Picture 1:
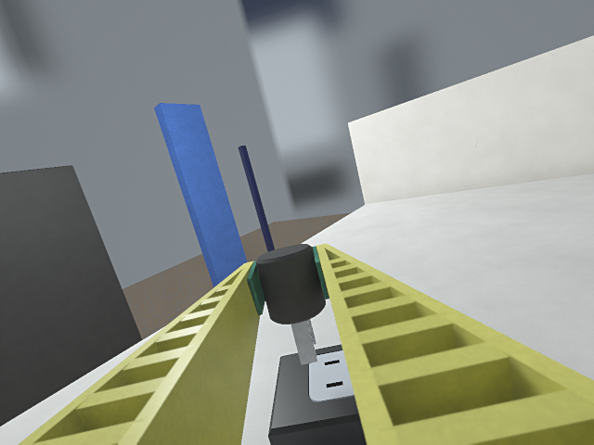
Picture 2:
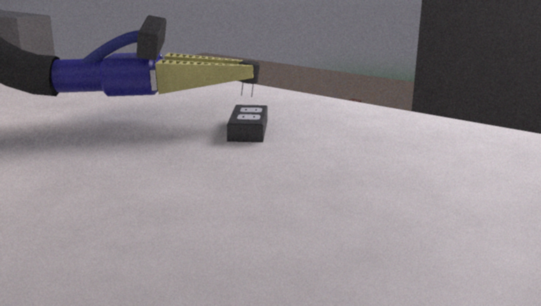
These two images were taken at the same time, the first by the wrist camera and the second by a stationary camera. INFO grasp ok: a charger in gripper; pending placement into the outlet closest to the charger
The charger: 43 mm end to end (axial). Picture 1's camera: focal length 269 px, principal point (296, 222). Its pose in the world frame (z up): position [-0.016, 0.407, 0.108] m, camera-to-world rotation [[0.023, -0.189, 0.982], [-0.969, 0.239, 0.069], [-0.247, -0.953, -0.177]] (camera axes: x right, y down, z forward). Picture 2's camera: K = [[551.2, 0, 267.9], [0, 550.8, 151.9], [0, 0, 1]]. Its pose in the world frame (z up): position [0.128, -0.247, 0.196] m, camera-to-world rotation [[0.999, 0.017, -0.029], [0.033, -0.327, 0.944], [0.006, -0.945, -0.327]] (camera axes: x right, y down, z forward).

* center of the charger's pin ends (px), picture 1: (309, 353)
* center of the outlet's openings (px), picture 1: (333, 372)
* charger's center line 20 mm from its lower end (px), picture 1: (297, 306)
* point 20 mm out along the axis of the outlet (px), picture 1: (322, 332)
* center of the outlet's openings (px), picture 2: (251, 109)
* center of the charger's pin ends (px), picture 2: (246, 95)
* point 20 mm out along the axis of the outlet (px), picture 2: (250, 94)
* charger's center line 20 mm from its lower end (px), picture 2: (248, 80)
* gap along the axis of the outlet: 15.9 mm
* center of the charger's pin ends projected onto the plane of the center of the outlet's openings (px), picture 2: (246, 108)
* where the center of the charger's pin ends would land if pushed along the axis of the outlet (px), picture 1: (318, 386)
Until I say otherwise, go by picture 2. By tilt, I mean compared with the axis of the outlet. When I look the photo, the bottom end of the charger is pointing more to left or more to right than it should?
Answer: left
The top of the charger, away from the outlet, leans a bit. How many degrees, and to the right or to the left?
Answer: 7° to the right
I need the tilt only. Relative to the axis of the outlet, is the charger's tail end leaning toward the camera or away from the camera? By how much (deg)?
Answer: 1° toward
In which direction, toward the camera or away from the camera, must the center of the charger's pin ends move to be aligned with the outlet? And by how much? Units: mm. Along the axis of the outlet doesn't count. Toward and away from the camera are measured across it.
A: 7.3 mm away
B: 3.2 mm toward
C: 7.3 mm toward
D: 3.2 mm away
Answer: C
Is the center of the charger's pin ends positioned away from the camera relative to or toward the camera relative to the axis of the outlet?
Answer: away
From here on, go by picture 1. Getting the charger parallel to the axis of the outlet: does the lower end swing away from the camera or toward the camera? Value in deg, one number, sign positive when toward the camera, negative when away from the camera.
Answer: -7
